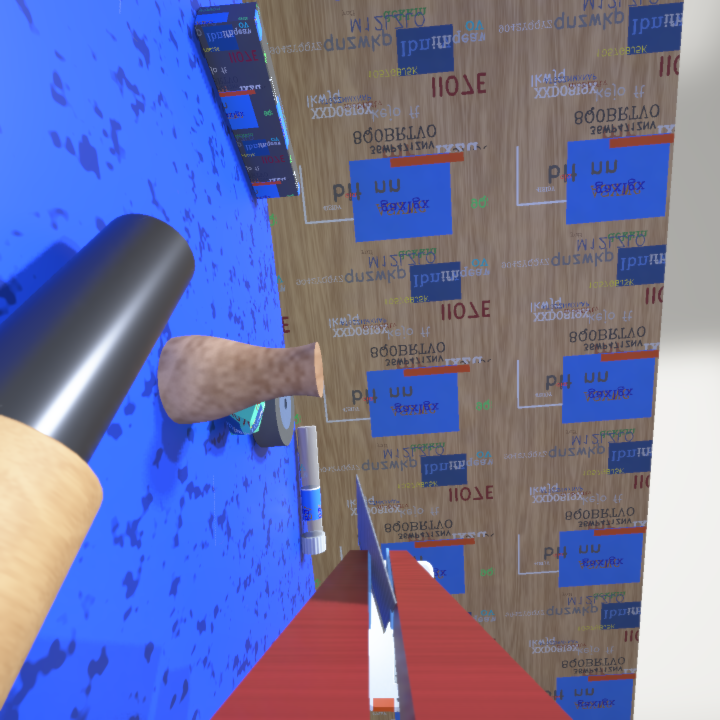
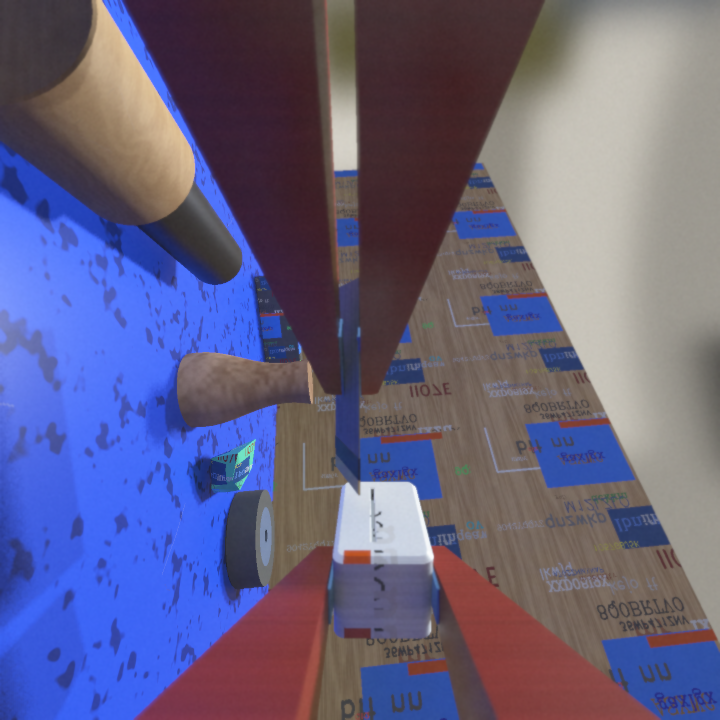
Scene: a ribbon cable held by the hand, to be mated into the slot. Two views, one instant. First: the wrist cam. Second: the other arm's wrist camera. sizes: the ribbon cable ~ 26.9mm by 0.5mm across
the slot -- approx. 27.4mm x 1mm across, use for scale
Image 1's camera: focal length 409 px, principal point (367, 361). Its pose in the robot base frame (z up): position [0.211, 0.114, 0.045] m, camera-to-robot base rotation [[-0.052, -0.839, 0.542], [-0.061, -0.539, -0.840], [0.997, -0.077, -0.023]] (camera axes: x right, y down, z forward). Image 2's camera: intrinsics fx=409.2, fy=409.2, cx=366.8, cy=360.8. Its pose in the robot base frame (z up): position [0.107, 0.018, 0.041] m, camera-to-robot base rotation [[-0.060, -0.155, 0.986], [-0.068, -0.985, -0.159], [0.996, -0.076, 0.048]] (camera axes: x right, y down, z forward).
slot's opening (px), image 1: (394, 627)
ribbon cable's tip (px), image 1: (370, 585)
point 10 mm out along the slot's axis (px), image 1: (396, 627)
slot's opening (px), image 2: (372, 511)
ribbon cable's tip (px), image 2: (346, 478)
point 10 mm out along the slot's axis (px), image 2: (372, 476)
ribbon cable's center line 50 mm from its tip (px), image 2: (346, 309)
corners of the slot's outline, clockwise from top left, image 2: (370, 488), (373, 488), (375, 540), (371, 540)
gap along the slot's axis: 4.1 mm
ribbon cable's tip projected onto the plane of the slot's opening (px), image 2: (346, 491)
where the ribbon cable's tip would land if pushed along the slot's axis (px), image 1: (370, 586)

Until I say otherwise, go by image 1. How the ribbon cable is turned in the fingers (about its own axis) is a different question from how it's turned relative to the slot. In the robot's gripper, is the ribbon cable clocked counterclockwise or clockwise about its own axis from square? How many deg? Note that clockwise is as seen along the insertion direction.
counterclockwise, 18°

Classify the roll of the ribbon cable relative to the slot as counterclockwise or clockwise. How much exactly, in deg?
counterclockwise, 18°

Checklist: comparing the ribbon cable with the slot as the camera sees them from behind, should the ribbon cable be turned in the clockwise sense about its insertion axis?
Yes

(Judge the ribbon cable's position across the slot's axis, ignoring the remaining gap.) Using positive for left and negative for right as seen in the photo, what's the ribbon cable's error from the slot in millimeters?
+7.6 mm

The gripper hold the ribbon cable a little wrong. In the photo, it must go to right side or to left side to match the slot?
Right side

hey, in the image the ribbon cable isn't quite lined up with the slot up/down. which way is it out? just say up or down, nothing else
up

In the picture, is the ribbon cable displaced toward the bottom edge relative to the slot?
No

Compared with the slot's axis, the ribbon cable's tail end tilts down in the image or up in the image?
up

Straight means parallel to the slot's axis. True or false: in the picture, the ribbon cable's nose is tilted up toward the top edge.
False
